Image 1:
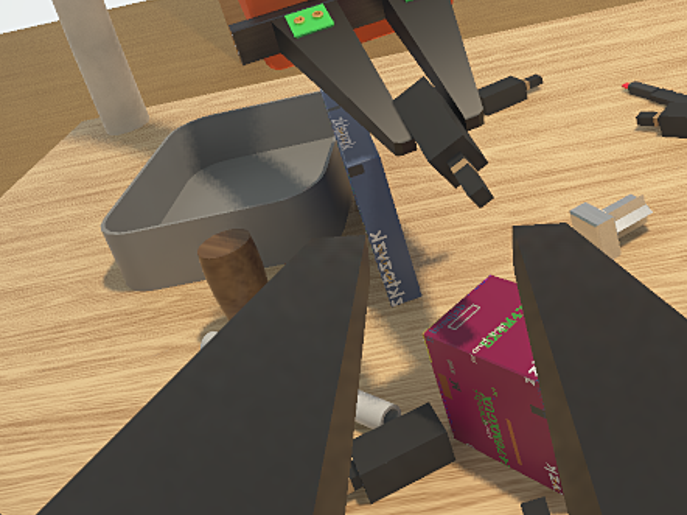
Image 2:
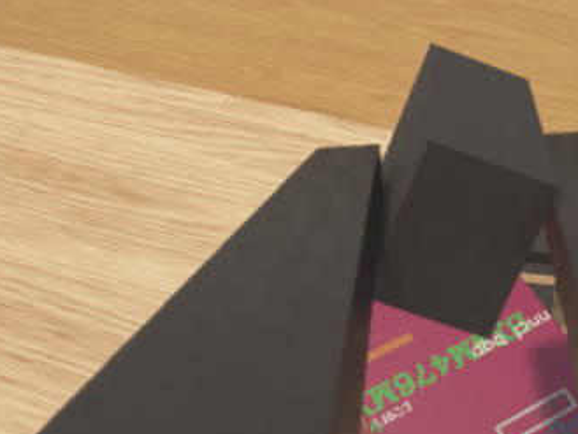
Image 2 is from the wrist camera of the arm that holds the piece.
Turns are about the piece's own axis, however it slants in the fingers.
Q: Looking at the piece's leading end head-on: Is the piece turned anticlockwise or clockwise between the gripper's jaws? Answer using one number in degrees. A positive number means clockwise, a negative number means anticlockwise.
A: -25
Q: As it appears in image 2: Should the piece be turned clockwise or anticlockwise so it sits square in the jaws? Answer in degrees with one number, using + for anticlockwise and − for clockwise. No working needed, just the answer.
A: +25
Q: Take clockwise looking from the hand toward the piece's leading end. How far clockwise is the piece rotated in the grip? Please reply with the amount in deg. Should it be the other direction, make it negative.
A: +25
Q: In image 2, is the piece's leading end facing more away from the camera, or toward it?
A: Away
